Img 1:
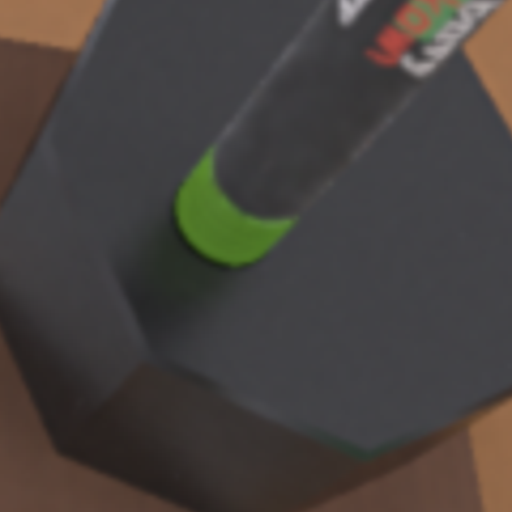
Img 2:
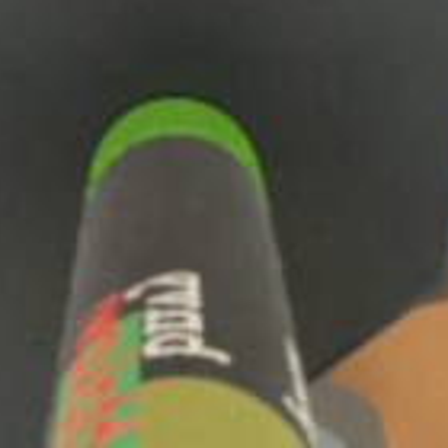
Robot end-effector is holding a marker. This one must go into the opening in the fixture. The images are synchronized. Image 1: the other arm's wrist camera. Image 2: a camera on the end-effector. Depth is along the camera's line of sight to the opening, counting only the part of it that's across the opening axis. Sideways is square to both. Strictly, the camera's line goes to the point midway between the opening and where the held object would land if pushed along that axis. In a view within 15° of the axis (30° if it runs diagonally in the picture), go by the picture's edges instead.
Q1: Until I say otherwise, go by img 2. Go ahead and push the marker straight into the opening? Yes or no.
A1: Yes. It's lined up and straight, so guide it straight in.
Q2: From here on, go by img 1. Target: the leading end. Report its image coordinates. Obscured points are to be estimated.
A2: (224, 219)
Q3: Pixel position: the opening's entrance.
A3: (223, 219)
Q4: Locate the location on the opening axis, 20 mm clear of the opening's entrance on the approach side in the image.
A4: (281, 151)
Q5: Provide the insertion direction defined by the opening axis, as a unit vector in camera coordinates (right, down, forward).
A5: [-0.43, 0.44, 0.79]
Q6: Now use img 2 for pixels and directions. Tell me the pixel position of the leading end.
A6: (175, 184)
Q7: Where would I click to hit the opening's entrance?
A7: (175, 184)
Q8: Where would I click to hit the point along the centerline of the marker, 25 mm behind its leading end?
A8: (177, 272)
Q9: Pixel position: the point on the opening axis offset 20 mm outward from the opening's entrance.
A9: (176, 252)
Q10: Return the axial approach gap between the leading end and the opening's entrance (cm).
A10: 0.02
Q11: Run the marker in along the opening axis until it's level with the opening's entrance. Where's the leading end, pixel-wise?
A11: (175, 184)
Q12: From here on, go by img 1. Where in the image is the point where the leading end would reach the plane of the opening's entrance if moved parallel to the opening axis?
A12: (223, 219)
